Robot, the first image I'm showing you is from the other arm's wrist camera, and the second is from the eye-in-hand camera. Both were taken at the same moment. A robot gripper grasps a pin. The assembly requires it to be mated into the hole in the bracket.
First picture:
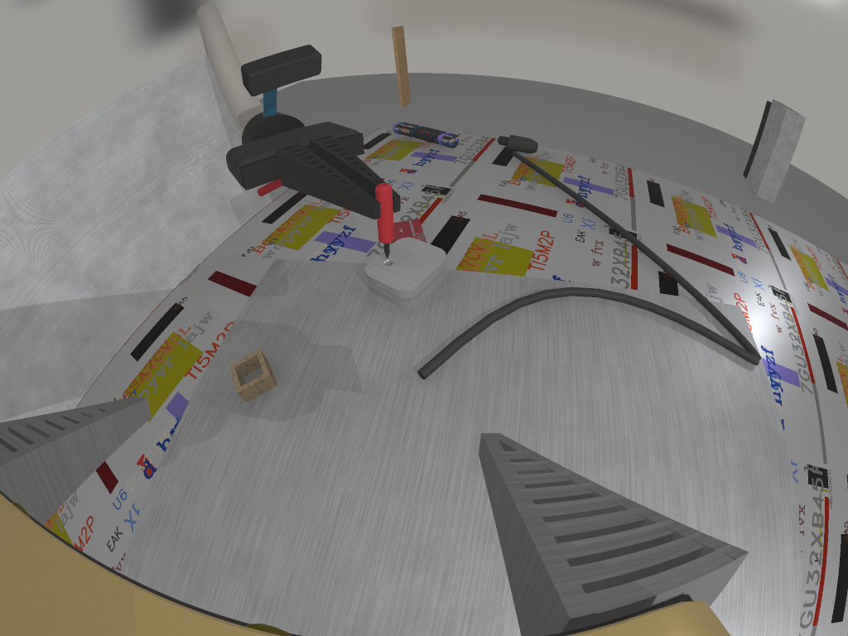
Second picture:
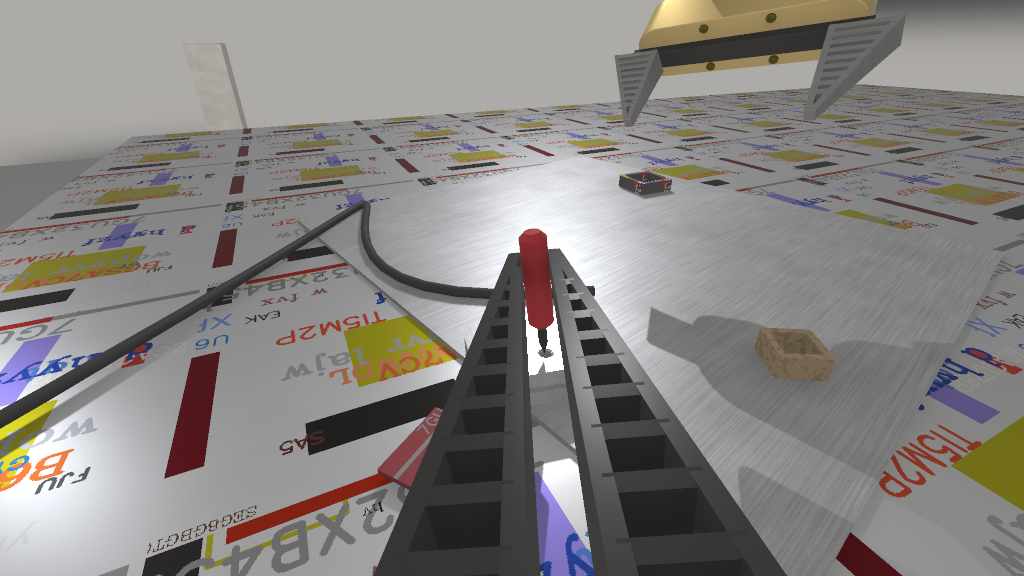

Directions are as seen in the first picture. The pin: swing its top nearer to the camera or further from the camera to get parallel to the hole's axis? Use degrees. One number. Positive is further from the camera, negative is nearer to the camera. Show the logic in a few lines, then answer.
If it were straight, the pin would be seen about 52° from end-on
It's seen about 55° from end-on
Its top leans 55 - 52 = 3° further from the camera, so its tip points nearer to the camera
Final answer: -3
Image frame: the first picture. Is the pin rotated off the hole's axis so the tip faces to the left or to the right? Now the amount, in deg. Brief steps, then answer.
Tip at [387, 258]
50 mm back along its center line: [383, 185]
If it were straight, that would be at [375, 189]
The difference has a component of 9.1 px to the right
At about 1.82 px/mm, that's 9.1 / 1.82 = 5.0 mm
Its top leans asin(5.0 / 50) = 6° that way, so its tip points to the left
Final answer: 6° left
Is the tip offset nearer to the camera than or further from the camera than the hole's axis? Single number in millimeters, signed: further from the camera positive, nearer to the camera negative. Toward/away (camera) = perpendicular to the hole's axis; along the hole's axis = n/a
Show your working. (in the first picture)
The first picture: tip at [387, 258], hole at [388, 262]
The second picture: tip at [544, 352], hole at [545, 352]
Let g be the gap along the axis, d the offset away from the first picture's camera, and s the offset to the right in the first picture
s ≈ -0.3 mm
In the first picture it looks 2.7 mm out along the axis: 0.78 g + 0.63 d = 2.7
In the second picture it looks 0.1 mm out along the axis: 0.8 g - 0.56 d + 0.23 s = 0.1
Solving: g = 1.7 mm, d = 2.2 mm
Final answer: 2.2
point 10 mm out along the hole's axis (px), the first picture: [386, 250]
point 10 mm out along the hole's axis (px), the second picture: [546, 331]
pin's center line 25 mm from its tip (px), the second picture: [538, 297]
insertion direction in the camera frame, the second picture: [0.01, 0.88, 0.47]
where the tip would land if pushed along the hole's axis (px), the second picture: [544, 356]
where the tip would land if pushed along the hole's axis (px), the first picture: [387, 260]
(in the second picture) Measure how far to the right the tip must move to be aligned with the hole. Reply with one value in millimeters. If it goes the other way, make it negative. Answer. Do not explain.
0.6
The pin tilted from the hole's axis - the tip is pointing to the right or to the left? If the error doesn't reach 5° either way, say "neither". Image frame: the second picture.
right
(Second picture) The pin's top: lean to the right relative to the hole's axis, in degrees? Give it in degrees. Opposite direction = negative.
-7
